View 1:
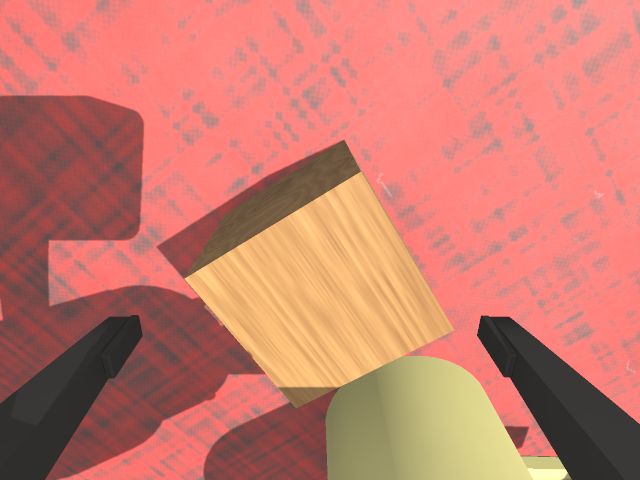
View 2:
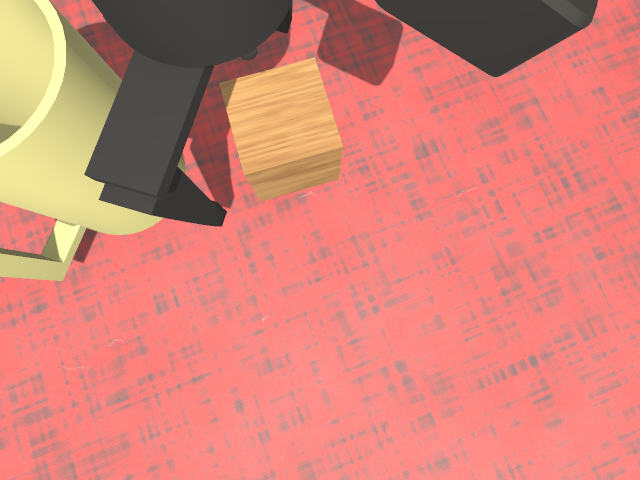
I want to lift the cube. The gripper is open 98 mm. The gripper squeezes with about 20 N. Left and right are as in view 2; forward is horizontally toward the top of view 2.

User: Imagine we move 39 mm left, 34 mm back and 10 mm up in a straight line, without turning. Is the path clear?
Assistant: Yes
